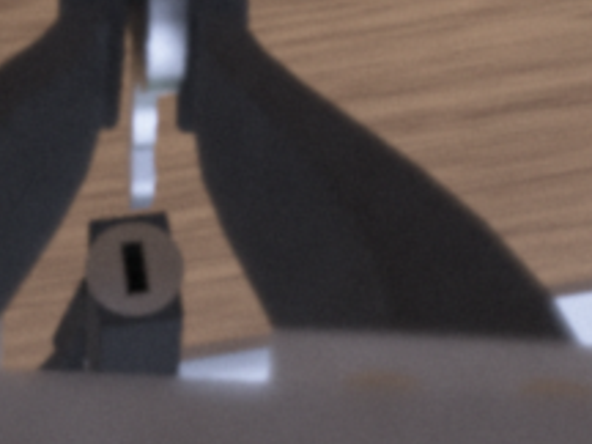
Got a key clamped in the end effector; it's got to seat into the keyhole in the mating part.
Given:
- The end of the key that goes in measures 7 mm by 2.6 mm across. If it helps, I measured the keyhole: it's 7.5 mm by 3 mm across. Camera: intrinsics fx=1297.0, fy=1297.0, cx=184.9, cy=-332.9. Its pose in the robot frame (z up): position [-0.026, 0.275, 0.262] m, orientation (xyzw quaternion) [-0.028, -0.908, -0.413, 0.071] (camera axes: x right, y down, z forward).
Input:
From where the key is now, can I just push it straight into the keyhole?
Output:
Yes. It's lined up and straight, so slide it straight in.
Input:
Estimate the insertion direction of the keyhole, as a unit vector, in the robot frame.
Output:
[0.08, 0.96, 0.27]
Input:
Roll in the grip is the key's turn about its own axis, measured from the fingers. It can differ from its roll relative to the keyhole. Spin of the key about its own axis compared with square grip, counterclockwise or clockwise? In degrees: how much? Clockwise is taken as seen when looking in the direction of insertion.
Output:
Counterclockwise, 10 deg
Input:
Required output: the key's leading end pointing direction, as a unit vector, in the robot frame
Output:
[0.08, 0.96, 0.27]
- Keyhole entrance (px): [134, 267]
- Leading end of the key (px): [138, 201]
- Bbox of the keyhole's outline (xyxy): [119, 240, 150, 296]
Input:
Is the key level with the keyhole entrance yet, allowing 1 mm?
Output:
No
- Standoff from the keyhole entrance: 13.9 mm
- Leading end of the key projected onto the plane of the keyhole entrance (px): [135, 267]
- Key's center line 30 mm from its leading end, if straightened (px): [146, 34]
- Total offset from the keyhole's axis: 0.1 mm
